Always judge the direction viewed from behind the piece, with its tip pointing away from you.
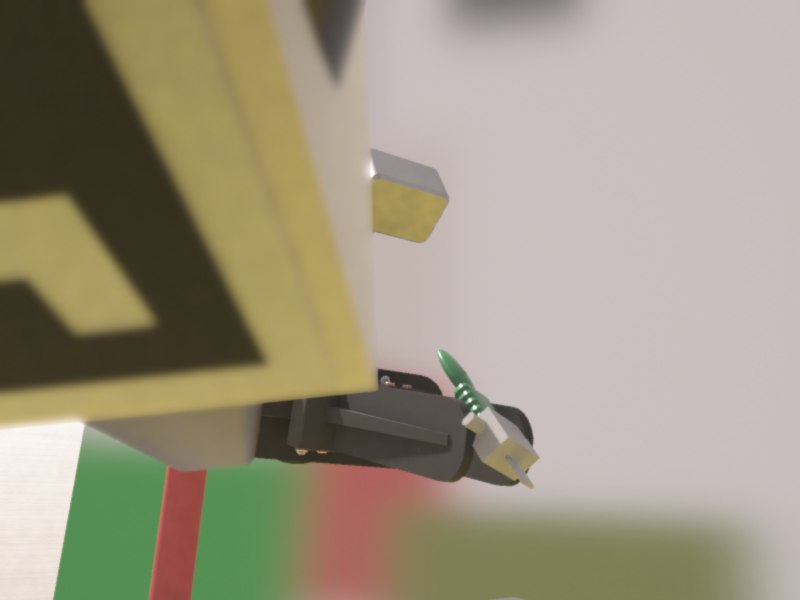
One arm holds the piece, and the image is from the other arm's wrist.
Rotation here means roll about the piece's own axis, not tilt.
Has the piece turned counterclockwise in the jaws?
yes

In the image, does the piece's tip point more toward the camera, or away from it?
toward

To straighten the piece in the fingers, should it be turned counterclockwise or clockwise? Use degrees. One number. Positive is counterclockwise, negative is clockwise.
-24
